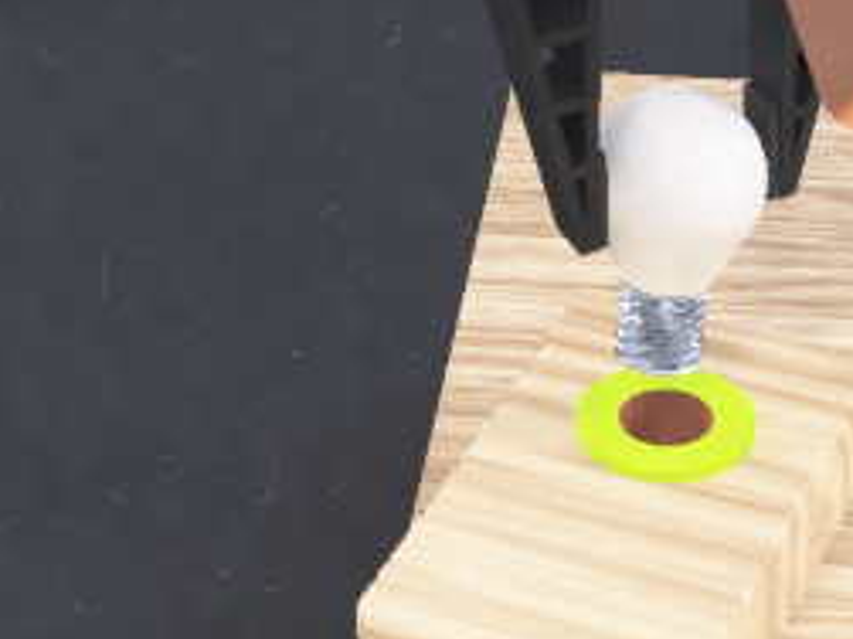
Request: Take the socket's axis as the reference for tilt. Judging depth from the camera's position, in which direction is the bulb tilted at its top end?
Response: Away from the camera's position

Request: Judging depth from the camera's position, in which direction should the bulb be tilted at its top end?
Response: Toward the camera's position

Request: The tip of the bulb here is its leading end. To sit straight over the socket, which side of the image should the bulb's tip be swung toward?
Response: Right

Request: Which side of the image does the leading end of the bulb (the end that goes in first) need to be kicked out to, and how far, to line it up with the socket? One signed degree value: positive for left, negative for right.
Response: -5°

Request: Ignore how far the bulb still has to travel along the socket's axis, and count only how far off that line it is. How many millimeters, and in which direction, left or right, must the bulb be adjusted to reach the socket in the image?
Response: 1.5 mm, right

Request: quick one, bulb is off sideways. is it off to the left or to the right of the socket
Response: to the left

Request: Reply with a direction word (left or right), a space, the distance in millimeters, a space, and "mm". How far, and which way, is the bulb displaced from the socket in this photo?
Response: left 1.5 mm

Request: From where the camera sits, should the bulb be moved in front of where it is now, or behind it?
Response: in front
